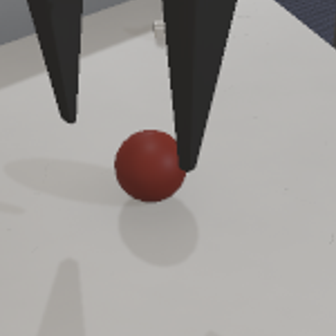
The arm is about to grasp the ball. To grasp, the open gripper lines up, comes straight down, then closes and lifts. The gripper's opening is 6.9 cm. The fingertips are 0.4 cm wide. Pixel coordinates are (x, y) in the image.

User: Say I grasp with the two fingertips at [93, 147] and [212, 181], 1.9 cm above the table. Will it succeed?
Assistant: Yes
